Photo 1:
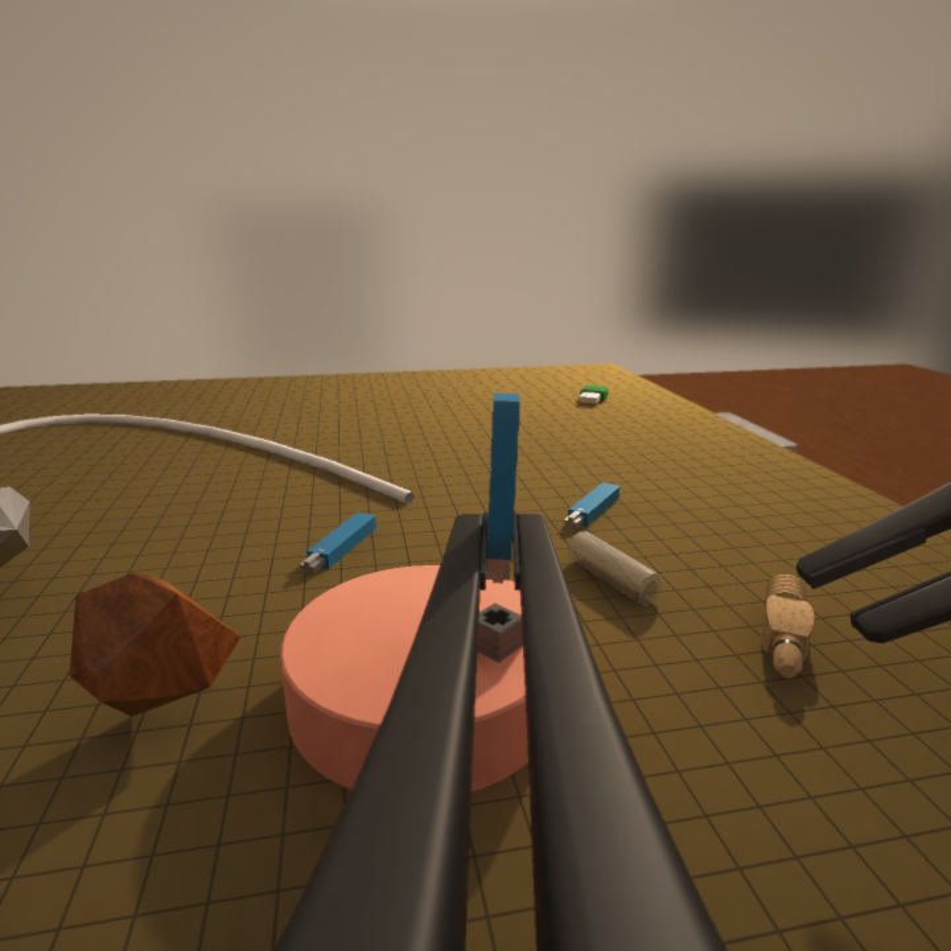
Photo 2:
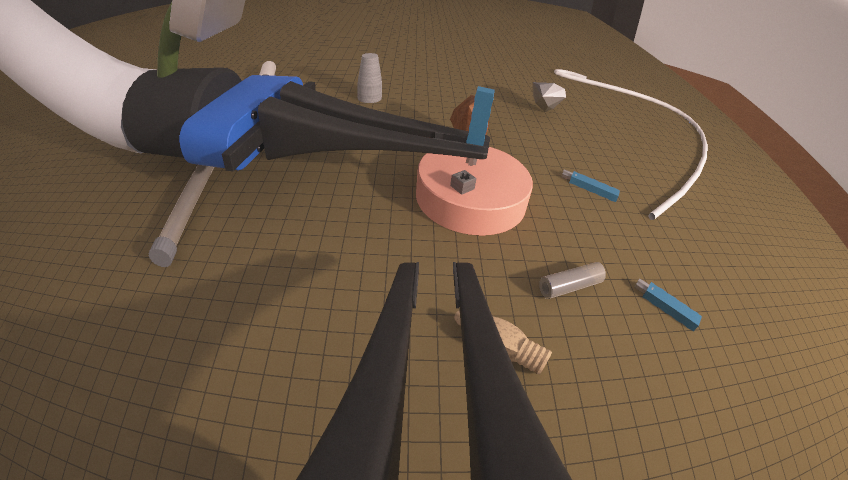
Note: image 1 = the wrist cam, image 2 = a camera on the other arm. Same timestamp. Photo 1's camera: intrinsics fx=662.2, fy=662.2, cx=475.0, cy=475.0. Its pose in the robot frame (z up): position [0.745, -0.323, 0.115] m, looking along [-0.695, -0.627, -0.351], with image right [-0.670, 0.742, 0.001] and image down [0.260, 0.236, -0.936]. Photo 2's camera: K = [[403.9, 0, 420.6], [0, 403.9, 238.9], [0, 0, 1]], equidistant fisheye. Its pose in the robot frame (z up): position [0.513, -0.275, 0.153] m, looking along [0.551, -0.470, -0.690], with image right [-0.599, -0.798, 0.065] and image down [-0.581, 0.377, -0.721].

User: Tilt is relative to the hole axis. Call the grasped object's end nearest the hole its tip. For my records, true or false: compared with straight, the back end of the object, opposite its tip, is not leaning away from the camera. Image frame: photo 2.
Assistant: True
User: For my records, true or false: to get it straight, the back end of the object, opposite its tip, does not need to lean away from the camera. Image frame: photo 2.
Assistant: False
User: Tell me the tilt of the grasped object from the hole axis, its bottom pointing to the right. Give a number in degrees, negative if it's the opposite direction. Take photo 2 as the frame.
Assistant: -2.0
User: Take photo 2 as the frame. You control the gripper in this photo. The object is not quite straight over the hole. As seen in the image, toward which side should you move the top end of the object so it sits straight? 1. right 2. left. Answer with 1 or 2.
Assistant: 2
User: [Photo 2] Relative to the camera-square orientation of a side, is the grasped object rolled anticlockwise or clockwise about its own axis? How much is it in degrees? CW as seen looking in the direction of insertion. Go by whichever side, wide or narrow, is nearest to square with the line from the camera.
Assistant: Hard to tell from this view: somewhere between 7.0° clockwise and 35.0° anticlockwise. I'd look again from closer, or from another side.
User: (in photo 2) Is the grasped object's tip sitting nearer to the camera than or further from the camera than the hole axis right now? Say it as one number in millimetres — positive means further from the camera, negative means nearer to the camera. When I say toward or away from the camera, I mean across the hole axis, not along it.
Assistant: 0
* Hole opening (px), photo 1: (496, 617)
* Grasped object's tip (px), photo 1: (497, 578)
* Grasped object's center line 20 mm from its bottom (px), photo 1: (501, 499)
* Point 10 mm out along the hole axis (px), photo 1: (497, 580)
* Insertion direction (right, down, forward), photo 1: [0.00, 0.94, 0.35]
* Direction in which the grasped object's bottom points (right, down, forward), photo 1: [-0.03, 0.95, 0.32]
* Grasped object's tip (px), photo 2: (470, 163)
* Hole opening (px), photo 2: (464, 175)
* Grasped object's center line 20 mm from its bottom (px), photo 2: (477, 131)
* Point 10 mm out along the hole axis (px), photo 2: (466, 160)
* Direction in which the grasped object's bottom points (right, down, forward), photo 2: [-0.09, 0.69, 0.72]
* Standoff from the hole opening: 9 mm
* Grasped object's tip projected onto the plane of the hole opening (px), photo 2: (468, 176)
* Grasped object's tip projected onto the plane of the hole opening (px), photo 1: (497, 611)
